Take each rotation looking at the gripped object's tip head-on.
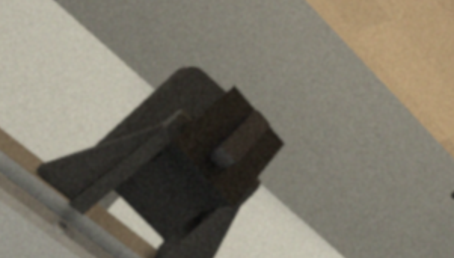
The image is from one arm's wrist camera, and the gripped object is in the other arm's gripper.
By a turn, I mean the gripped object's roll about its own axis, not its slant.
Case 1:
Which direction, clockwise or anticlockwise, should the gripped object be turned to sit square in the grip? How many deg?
Anticlockwise, 7 degrees
